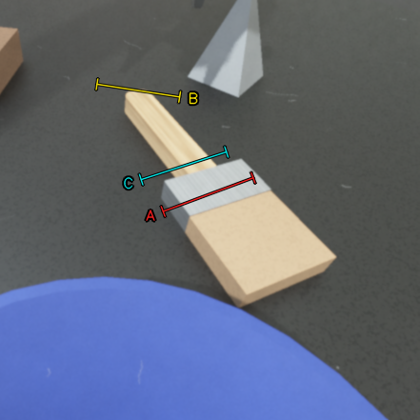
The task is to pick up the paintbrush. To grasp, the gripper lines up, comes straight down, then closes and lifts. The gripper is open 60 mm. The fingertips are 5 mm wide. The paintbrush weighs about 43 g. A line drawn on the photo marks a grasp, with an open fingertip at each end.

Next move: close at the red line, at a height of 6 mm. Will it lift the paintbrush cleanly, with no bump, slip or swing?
Yes
